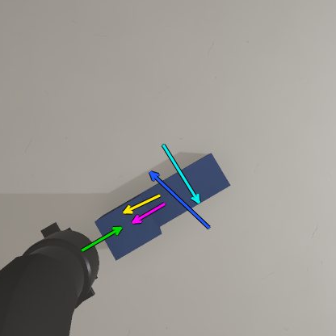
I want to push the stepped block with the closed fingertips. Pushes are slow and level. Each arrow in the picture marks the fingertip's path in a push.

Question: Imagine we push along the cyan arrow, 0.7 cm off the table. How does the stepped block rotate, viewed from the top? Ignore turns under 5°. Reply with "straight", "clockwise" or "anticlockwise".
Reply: clockwise
